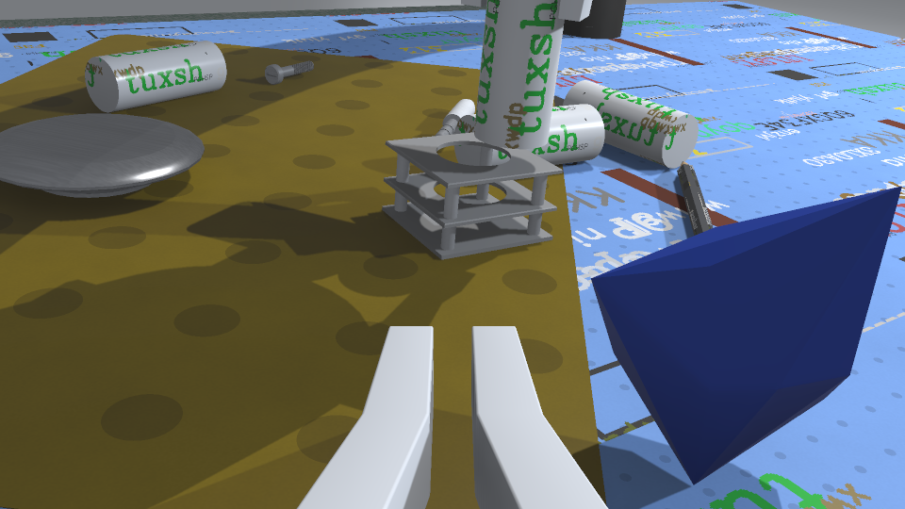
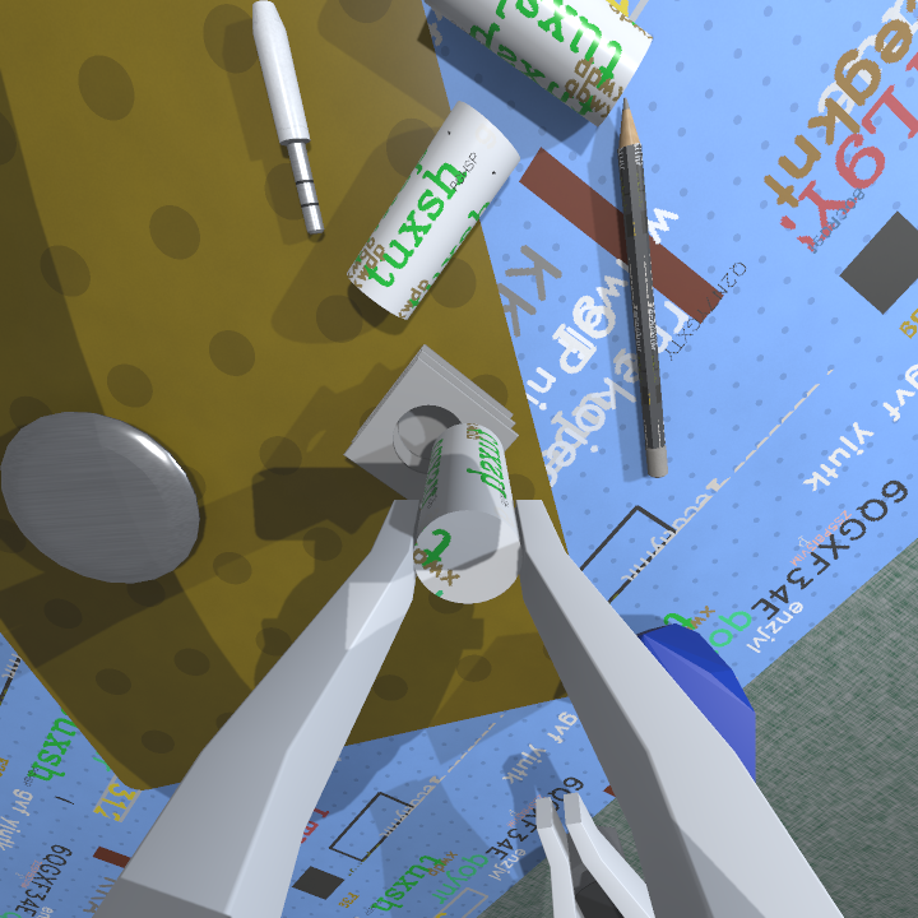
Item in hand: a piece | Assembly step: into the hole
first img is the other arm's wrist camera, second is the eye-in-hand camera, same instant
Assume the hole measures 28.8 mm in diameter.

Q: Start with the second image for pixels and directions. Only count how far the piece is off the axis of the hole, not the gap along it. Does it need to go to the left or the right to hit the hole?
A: left
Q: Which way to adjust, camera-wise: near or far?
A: Near.
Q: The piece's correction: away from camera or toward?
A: Toward the camera.
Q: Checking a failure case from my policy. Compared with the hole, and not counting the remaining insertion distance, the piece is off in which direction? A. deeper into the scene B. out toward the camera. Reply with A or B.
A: A
